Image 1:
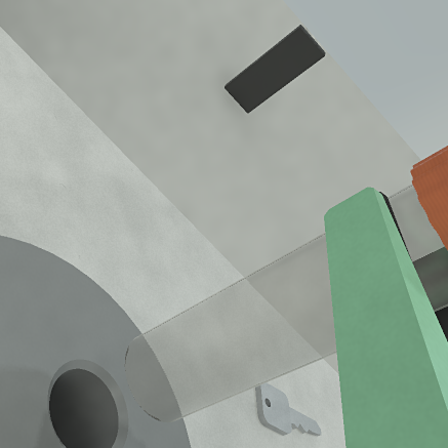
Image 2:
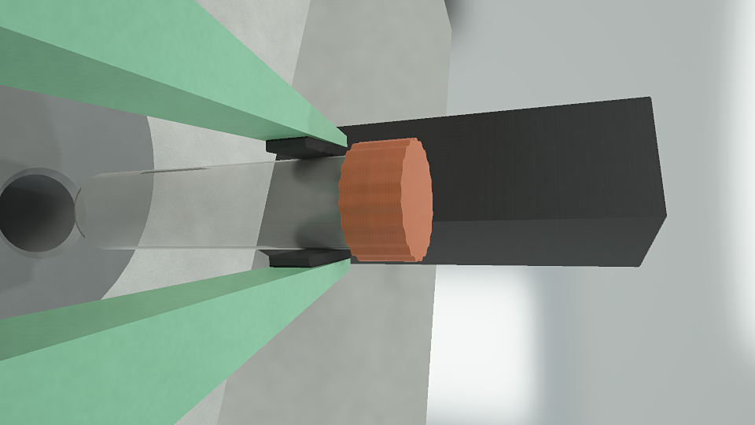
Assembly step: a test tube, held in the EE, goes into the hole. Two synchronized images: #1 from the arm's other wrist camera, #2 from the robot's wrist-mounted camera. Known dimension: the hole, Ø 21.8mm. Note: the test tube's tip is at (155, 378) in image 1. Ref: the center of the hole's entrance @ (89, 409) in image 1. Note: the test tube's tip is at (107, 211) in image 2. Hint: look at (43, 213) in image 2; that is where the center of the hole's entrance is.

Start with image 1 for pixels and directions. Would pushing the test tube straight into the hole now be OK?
Yes. It's lined up and straight, so guide it straight in.

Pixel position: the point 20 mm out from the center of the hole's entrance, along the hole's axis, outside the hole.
(143, 383)

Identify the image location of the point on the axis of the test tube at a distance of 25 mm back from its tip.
(238, 337)

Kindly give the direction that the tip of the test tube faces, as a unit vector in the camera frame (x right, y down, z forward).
[-0.66, 0.52, 0.55]

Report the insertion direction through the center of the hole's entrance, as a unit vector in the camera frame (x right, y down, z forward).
[-0.66, 0.52, 0.55]

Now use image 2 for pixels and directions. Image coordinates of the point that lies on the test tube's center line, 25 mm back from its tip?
(183, 208)

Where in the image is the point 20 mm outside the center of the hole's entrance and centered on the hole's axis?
(96, 211)

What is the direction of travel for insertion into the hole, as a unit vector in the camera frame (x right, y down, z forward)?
[-0.94, 0.03, 0.34]

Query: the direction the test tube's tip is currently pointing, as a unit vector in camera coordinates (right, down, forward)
[-0.94, 0.03, 0.34]

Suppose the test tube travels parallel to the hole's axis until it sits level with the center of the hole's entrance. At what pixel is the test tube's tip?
(43, 213)

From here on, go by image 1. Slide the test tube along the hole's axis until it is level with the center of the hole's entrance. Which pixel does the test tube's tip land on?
(90, 409)
